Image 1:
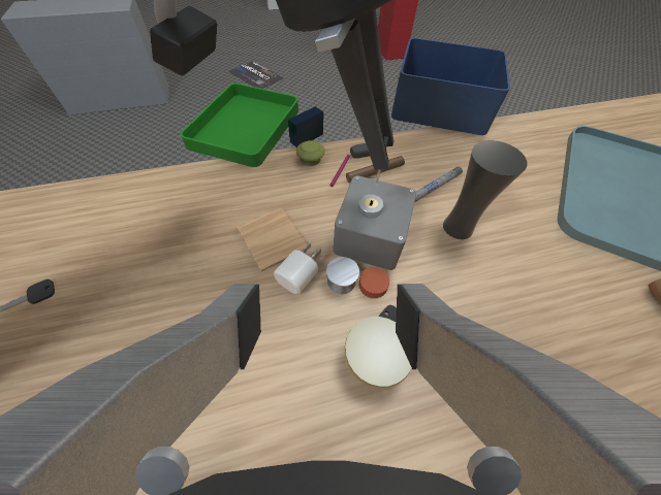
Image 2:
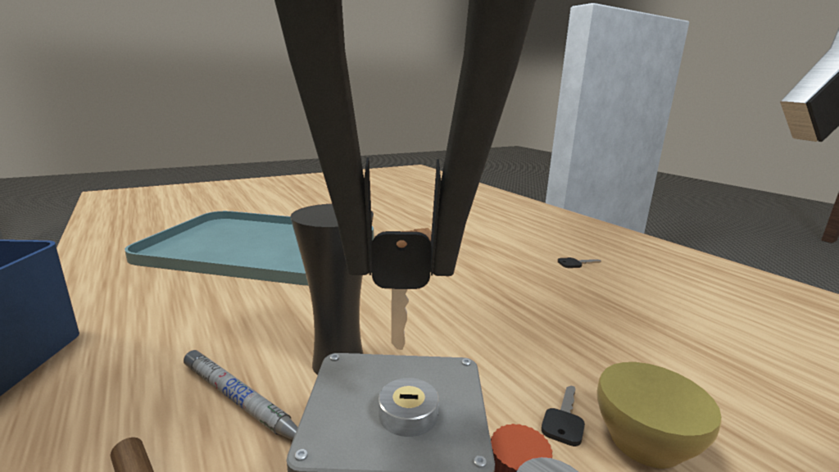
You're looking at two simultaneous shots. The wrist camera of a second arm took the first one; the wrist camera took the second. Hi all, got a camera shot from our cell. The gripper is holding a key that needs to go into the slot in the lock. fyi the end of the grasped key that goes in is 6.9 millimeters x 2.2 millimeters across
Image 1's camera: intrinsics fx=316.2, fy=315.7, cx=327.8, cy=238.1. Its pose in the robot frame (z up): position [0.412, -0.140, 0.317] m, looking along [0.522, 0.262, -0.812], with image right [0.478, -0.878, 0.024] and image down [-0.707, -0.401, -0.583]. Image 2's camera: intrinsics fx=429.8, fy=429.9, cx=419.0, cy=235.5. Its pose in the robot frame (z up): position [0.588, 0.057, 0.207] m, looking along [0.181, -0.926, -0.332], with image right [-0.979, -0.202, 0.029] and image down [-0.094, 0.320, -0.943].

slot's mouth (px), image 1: (371, 203)
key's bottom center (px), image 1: (376, 184)
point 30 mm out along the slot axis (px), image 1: (375, 180)
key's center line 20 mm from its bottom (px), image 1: (379, 167)
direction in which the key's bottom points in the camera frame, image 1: [-0.02, 0.58, 0.81]
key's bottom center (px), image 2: (399, 348)
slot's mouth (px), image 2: (408, 396)
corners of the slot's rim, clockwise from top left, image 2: (399, 394), (418, 394), (418, 399), (399, 398)
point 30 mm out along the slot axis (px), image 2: (410, 332)
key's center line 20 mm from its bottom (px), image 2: (400, 302)
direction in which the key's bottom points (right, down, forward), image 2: [-0.03, 0.94, 0.33]
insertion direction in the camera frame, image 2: [-0.03, 0.94, 0.33]
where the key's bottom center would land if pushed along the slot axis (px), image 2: (399, 394)
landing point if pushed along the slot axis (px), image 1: (373, 200)
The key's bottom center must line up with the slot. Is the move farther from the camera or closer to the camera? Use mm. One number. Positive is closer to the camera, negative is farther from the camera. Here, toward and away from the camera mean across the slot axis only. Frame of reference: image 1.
3.9
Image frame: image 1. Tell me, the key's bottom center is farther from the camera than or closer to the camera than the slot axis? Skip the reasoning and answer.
farther
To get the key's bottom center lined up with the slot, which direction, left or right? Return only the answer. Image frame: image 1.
left
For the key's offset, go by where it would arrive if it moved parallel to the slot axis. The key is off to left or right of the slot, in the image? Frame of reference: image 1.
Right
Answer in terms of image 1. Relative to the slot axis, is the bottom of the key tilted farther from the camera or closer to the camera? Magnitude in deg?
0 degrees
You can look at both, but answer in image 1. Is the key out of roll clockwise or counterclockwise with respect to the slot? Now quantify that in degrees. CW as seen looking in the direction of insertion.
3 degrees counterclockwise
